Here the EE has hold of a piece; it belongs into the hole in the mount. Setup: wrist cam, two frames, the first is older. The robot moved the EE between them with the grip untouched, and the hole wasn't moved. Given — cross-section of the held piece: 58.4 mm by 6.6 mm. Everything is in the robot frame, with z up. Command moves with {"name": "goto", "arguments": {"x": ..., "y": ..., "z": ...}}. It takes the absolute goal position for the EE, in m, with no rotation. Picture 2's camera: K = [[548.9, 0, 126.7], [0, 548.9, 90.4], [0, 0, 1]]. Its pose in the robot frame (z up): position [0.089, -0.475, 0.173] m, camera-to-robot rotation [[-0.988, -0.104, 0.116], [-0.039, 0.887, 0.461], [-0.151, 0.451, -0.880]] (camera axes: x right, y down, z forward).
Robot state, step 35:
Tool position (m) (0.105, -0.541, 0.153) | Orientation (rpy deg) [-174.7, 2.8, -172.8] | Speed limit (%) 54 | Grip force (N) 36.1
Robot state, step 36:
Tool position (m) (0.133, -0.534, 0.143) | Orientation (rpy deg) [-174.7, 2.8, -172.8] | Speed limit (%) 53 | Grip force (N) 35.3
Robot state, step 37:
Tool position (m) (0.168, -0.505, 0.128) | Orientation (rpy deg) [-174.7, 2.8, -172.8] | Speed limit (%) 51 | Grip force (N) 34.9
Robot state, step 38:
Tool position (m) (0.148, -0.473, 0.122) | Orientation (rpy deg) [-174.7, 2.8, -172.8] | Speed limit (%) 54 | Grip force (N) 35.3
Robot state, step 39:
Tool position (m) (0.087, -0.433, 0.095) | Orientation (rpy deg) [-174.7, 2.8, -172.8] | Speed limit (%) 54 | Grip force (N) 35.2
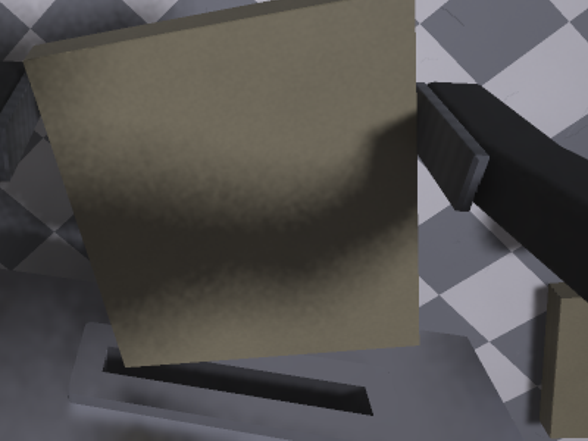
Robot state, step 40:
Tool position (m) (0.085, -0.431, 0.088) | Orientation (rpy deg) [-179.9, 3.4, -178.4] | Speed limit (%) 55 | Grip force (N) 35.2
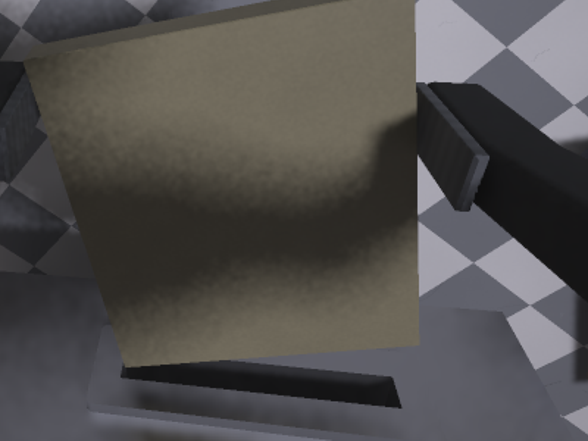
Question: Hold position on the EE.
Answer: {"name": "goto", "arguments": {"x": 0.085, "y": -0.431, "z": 0.088}}
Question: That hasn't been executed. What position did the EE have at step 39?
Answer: (0.087, -0.433, 0.095)
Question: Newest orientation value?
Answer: [-179.9, 3.4, -178.4]
